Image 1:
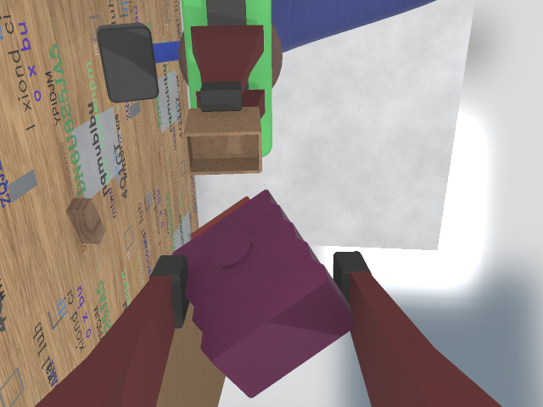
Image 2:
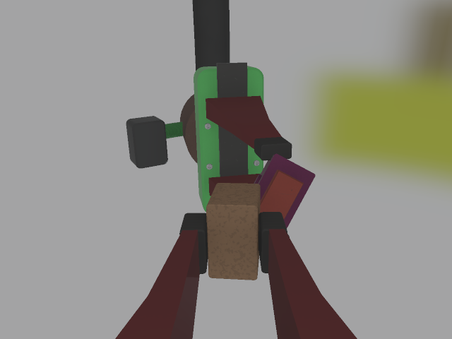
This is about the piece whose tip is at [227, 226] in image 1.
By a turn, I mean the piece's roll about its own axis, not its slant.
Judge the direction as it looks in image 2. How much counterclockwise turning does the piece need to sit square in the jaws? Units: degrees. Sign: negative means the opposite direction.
29

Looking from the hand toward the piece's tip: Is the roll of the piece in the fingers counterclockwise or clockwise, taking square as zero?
counterclockwise

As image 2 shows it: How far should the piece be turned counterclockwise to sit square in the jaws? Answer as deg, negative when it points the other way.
29

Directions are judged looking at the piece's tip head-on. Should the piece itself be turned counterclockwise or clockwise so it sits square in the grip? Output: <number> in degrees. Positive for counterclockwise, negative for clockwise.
29
